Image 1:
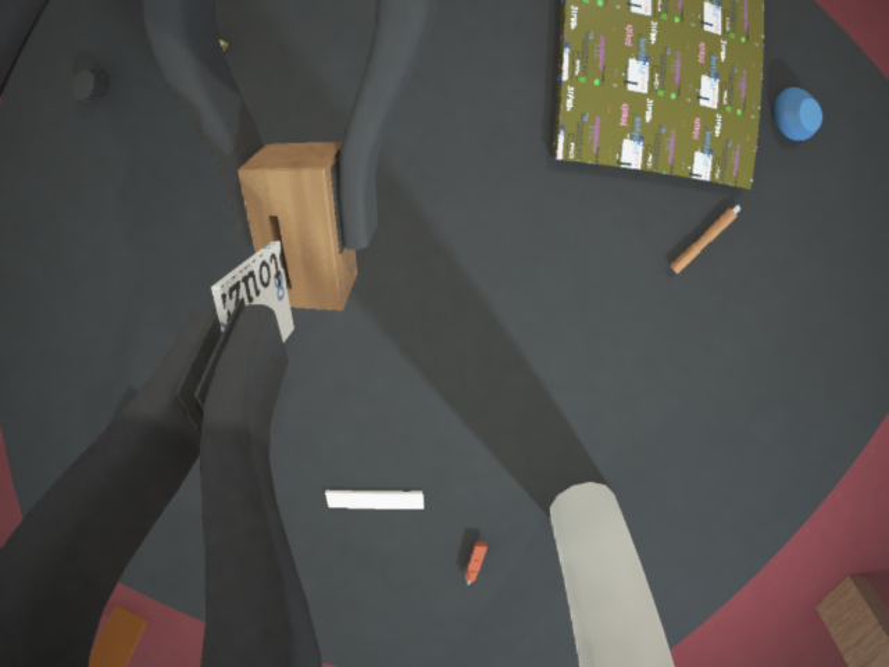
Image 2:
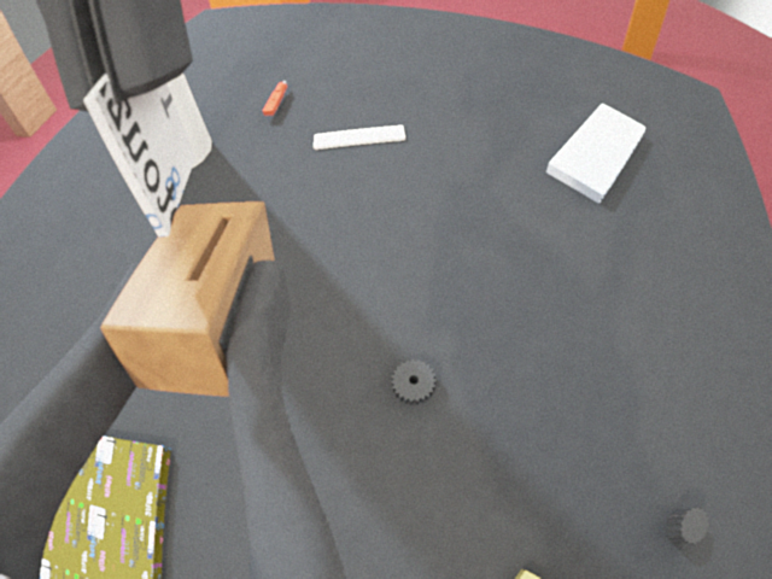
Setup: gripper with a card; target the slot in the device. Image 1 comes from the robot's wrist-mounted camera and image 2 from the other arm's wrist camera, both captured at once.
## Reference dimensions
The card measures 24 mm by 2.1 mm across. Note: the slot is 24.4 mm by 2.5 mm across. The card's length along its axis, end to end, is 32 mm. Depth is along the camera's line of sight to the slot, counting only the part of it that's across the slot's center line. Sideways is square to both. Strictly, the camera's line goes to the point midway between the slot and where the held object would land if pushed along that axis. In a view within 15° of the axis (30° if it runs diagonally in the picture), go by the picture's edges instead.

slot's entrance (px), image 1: (280, 255)
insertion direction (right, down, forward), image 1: [0.09, -0.66, 0.74]
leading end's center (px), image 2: (178, 193)

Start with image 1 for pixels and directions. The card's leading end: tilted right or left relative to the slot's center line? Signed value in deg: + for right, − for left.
8

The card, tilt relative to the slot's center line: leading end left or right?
right
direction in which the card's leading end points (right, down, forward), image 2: [0.01, 0.55, 0.84]
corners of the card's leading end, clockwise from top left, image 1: (272, 241), (279, 240), (294, 328), (287, 328)
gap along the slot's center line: 12 mm
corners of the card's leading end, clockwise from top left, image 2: (187, 159), (195, 157), (168, 236), (159, 237)
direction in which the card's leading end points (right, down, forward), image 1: [0.05, -0.44, 0.90]
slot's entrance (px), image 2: (210, 244)
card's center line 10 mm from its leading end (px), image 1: (268, 301)

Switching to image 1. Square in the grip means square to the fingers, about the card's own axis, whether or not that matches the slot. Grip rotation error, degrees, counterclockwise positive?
+3°

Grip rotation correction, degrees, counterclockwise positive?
-3°
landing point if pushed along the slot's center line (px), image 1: (298, 259)
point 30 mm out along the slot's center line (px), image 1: (236, 326)
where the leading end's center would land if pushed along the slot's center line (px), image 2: (192, 241)

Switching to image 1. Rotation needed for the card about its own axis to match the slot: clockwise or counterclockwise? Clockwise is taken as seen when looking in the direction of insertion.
clockwise

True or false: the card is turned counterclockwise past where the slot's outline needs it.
True

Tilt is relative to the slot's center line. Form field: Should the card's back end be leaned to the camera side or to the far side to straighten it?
The back end should be leaned 13° to the far side.

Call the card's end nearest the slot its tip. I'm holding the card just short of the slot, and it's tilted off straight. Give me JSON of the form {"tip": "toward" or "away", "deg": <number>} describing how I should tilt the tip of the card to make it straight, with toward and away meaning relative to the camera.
{"tip": "toward", "deg": 13}
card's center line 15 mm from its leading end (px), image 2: (152, 138)
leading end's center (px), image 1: (283, 286)

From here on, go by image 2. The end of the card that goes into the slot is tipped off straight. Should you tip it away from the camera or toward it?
toward

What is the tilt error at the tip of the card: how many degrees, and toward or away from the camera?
13° away from the camera

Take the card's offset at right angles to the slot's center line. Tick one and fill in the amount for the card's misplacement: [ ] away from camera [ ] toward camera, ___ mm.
Away from camera, 4 mm

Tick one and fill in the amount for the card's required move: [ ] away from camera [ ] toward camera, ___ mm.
Toward camera, 4 mm
